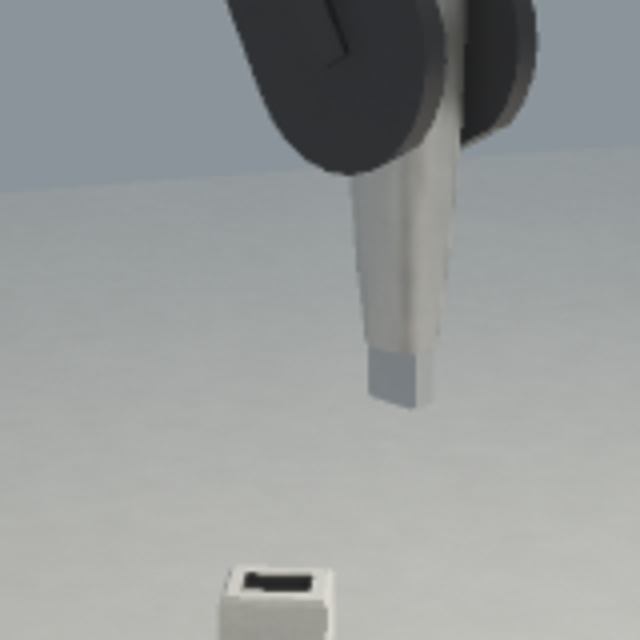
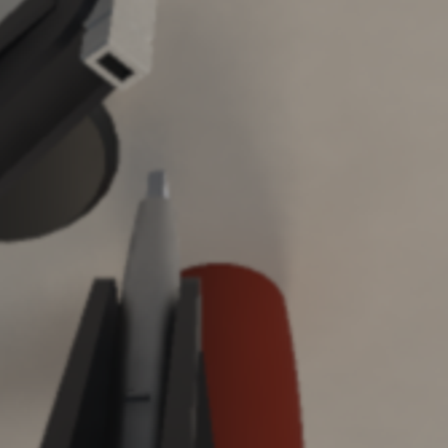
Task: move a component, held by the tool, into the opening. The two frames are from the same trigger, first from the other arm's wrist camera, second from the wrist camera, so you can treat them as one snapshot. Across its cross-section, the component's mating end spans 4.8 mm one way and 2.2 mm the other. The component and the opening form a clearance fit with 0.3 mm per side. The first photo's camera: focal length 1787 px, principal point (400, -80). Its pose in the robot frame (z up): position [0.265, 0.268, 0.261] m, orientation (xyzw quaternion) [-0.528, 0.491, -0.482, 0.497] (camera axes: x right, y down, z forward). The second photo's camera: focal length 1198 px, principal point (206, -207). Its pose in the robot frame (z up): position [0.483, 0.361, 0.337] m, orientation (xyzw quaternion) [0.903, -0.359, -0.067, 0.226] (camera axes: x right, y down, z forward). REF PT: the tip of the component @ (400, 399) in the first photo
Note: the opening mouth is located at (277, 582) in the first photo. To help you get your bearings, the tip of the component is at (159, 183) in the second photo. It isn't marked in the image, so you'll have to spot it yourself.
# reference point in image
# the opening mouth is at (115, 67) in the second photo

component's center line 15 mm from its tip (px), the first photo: (403, 210)
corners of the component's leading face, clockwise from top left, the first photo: (368, 395), (386, 387), (434, 403), (415, 411)
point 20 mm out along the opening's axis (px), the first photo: (278, 335)
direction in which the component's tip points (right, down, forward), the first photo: [-0.01, 0.99, 0.12]
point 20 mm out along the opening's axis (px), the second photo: (102, 176)
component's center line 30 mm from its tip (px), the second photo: (144, 392)
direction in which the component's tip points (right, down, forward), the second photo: [0.02, -0.50, 0.87]
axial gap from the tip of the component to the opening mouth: 15 mm
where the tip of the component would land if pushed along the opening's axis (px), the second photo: (164, 102)
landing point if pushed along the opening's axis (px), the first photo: (398, 583)
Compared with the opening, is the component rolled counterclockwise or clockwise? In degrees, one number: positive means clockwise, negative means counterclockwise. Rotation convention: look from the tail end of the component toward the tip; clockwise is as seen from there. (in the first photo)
37.3
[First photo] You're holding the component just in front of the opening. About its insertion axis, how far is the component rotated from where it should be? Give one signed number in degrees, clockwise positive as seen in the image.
+37.3°
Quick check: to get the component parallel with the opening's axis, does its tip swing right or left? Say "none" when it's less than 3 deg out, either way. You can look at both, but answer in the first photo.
none
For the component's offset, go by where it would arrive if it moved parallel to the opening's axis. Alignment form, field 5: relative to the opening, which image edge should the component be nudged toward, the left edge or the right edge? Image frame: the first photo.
Left edge
